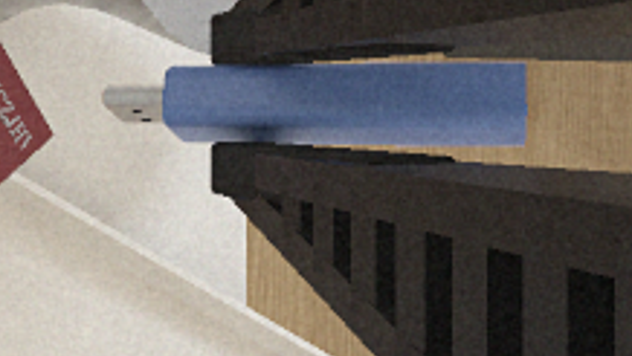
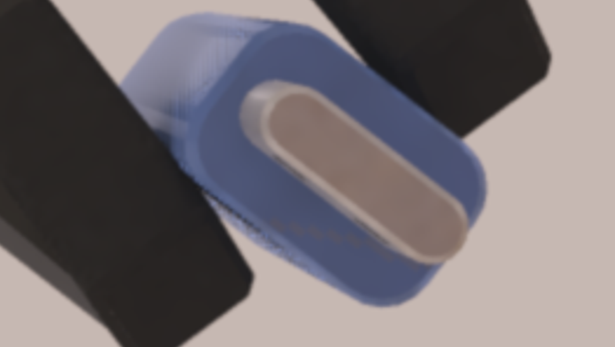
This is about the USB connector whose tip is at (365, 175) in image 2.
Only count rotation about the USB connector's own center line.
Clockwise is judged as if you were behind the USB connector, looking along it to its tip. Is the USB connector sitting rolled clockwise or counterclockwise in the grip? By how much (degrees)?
Clockwise, 16°

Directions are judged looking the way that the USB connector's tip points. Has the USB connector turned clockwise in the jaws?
Yes
